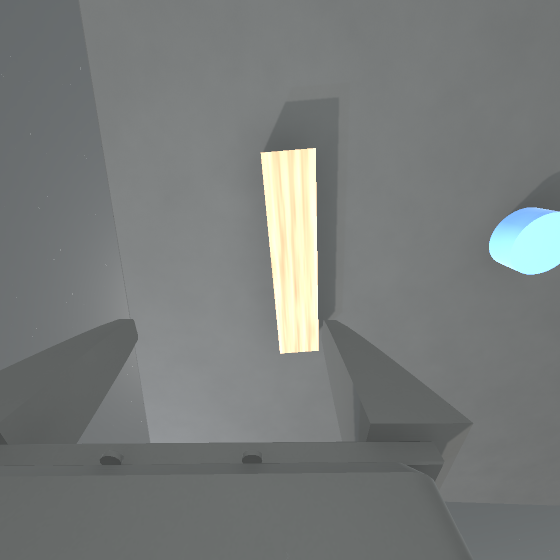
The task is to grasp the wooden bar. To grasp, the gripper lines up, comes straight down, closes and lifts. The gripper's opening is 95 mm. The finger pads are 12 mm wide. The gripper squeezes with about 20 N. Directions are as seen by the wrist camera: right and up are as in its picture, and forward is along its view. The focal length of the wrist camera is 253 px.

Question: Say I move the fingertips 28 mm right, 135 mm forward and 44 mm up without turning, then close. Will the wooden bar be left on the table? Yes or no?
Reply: No

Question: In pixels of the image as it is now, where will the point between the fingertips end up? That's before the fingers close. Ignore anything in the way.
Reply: [282, 261]
